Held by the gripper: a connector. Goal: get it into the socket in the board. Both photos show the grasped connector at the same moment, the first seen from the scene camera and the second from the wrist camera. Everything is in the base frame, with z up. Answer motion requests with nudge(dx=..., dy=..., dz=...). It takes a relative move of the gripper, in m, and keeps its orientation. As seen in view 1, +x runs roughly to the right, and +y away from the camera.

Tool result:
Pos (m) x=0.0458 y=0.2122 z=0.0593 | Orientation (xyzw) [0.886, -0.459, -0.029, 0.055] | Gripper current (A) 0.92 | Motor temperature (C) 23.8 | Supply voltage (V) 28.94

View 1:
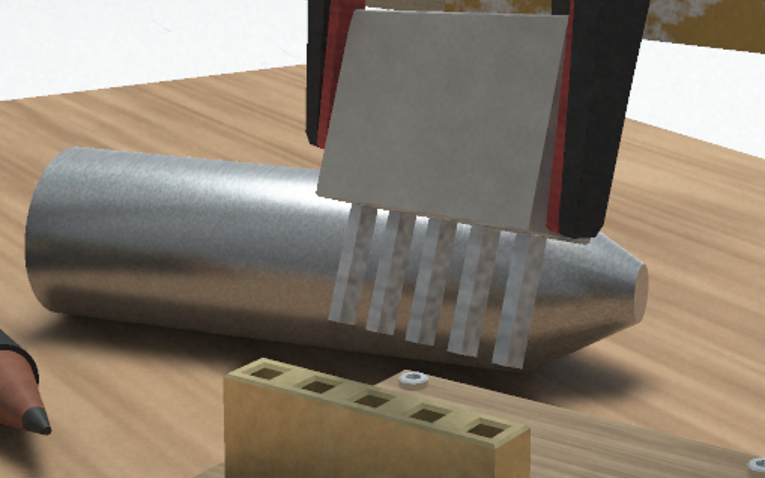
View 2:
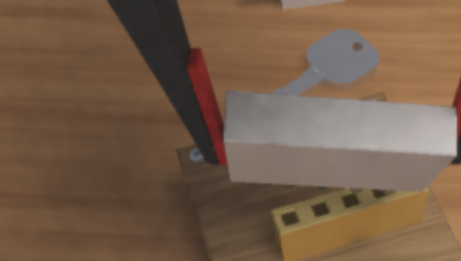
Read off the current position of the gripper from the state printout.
x=0.0458 y=0.2122 z=0.0593
